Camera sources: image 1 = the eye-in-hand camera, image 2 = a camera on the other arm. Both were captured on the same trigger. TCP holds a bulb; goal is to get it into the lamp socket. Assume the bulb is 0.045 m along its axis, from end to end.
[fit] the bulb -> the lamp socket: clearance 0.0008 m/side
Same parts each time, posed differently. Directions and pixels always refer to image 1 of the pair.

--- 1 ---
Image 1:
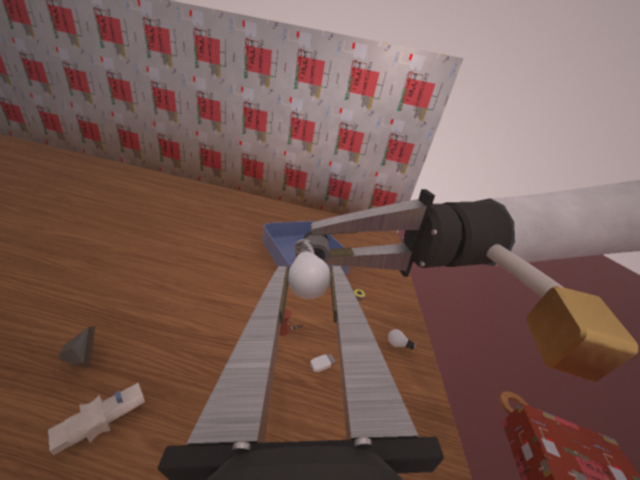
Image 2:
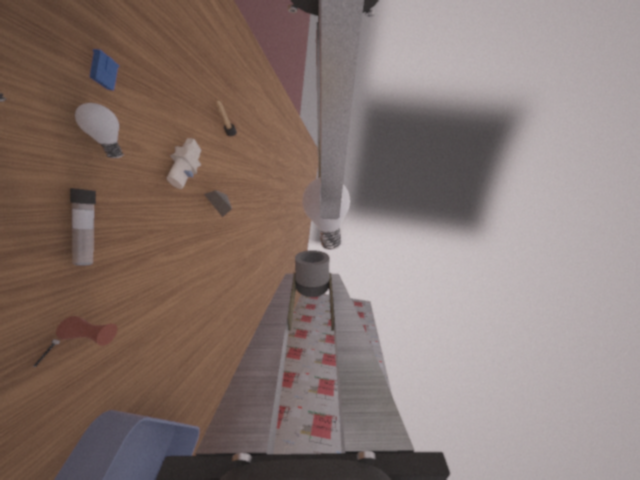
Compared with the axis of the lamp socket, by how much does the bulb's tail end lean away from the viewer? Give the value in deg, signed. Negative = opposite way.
8.2
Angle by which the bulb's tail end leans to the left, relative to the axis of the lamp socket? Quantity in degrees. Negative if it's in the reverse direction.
-9.7
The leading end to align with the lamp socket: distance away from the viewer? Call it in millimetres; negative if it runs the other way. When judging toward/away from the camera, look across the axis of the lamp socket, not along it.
13
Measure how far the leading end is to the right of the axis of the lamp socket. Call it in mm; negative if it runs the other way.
-10
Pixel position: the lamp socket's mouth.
[315, 255]
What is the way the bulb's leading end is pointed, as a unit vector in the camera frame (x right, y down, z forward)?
[-0.19, -0.66, 0.72]
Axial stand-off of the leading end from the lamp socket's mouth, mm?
5 mm

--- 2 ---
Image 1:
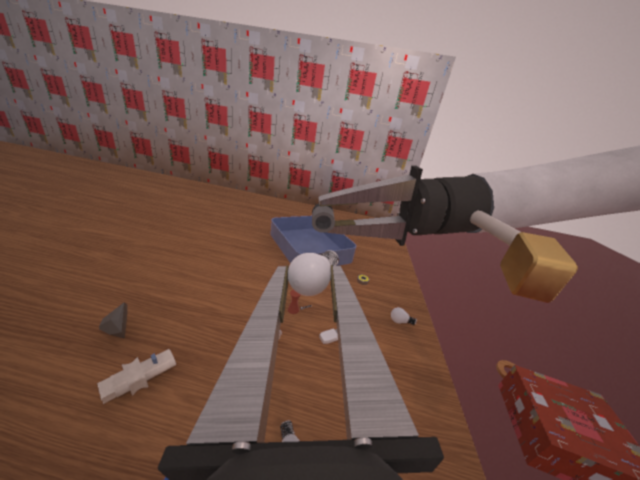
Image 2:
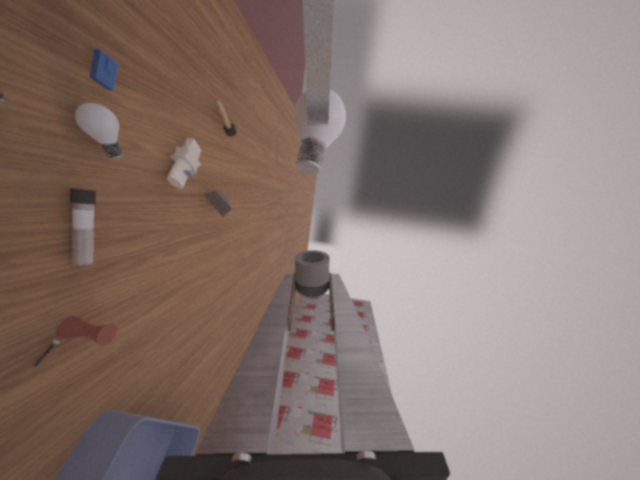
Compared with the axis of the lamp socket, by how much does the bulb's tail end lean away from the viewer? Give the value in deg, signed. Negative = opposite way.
-16.9
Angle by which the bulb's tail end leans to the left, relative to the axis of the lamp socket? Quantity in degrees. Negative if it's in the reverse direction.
30.2
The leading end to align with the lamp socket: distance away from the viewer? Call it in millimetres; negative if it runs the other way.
-2
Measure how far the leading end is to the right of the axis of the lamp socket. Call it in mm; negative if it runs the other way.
4
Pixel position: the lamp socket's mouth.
[323, 222]
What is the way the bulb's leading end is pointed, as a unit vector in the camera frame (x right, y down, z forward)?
[0.49, -0.28, 0.82]
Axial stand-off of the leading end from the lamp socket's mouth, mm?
54 mm
